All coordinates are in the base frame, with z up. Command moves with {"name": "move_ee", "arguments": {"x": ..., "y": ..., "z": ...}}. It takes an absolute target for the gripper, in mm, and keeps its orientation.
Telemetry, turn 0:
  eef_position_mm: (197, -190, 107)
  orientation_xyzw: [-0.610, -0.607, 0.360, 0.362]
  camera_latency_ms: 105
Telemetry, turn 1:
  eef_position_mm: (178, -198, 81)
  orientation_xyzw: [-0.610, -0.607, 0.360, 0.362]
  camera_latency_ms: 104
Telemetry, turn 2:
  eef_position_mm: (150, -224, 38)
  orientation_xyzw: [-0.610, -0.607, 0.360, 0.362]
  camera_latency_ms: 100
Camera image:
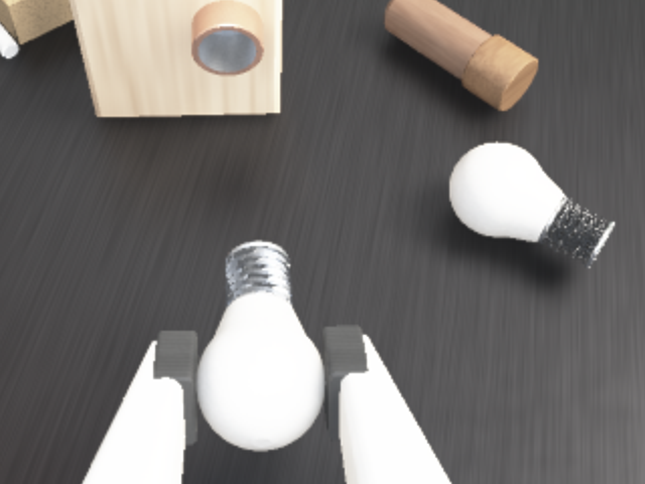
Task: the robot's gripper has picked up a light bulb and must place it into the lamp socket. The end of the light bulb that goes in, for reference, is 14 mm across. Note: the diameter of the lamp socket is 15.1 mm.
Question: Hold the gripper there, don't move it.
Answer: {"name": "move_ee", "arguments": {"x": 150, "y": -224, "z": 38}}
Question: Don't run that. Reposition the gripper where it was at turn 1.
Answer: {"name": "move_ee", "arguments": {"x": 178, "y": -198, "z": 81}}
